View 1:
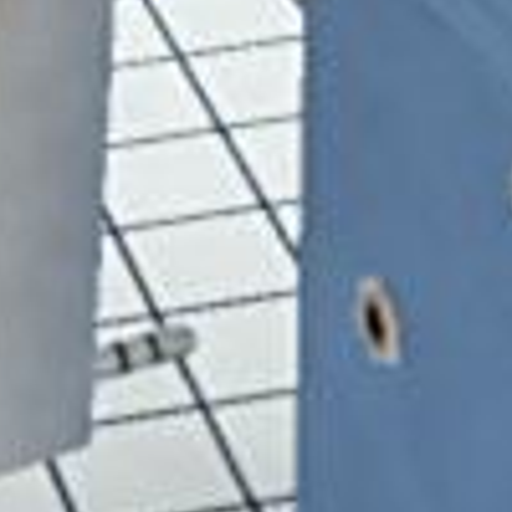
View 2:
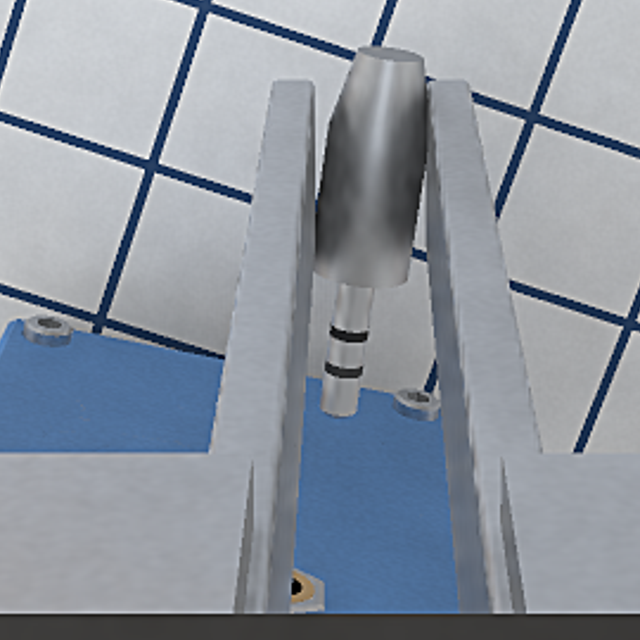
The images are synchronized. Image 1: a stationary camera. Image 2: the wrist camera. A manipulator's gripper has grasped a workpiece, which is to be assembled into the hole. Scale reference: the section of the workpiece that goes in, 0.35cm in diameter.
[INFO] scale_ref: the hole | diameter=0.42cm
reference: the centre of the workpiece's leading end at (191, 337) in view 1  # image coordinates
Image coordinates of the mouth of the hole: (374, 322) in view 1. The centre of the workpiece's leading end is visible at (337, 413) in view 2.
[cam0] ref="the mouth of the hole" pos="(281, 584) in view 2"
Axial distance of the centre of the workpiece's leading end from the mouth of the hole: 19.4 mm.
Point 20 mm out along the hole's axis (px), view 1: (191, 367)
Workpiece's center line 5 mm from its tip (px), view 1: (146, 350)
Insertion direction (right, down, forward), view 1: [0.96, -0.23, 0.19]
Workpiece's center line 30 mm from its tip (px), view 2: (383, 100)
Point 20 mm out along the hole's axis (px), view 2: (324, 394)
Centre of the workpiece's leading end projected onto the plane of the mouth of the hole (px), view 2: (293, 600)
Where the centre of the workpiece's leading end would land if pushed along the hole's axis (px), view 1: (369, 294)
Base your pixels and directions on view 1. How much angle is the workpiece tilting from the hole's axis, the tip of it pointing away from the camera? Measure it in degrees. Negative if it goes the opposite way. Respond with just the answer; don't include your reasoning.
4
